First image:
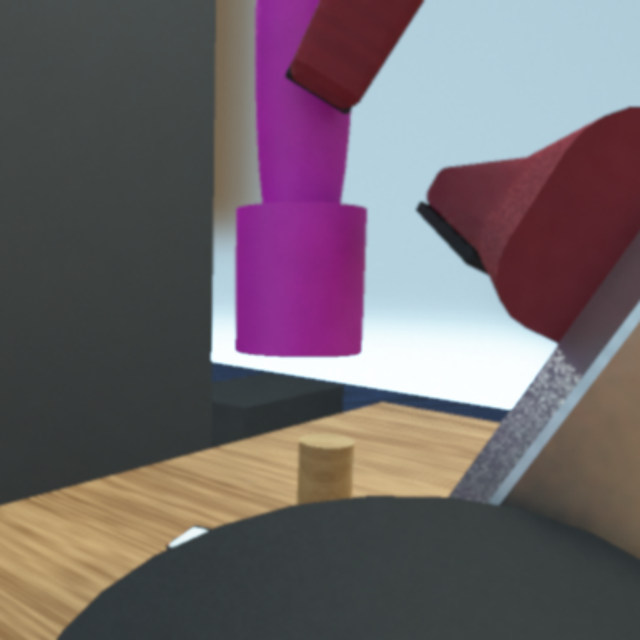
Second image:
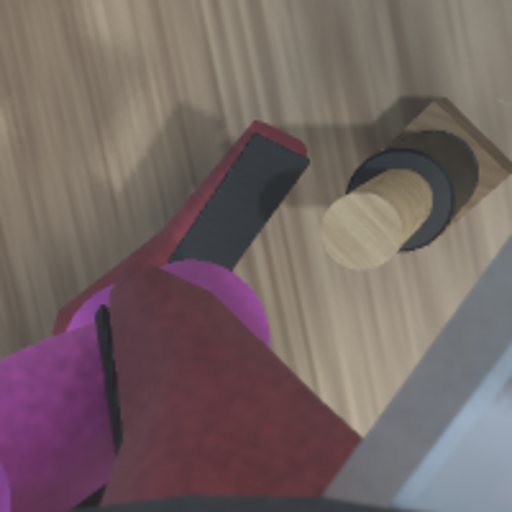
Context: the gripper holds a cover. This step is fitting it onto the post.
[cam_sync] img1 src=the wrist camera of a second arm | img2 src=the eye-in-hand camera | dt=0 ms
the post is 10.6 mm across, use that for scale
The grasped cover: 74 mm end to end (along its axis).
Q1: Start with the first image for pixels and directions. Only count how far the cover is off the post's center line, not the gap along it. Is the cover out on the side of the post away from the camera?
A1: No
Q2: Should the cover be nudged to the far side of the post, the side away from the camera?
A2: Yes
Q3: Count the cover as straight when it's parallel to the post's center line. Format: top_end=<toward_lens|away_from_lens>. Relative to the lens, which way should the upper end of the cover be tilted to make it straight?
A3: top_end=toward_lens
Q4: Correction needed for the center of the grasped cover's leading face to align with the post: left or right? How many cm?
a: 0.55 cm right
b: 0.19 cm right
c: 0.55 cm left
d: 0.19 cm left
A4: a
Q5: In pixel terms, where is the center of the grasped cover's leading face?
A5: (298, 352)
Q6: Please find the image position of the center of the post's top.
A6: (326, 440)
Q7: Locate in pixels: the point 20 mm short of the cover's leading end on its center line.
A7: (300, 223)
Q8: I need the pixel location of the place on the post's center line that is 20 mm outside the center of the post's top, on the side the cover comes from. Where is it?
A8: (331, 335)
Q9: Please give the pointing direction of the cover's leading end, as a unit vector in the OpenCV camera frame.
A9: [-0.01, 0.99, 0.15]
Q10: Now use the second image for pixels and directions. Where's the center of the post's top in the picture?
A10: (360, 231)
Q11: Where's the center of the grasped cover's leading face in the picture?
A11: (192, 336)
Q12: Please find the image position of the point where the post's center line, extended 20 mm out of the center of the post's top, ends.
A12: (333, 253)
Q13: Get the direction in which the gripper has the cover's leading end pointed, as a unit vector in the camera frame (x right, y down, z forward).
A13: [0.42, -0.16, 0.89]
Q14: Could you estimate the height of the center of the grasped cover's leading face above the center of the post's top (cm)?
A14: 1.95
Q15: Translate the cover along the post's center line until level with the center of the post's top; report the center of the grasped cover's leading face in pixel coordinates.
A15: (231, 308)
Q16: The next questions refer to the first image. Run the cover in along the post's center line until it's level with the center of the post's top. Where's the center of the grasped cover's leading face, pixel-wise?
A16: (293, 471)
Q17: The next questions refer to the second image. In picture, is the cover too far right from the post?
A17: No
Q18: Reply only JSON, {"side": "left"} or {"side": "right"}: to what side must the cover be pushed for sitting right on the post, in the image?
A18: {"side": "right"}
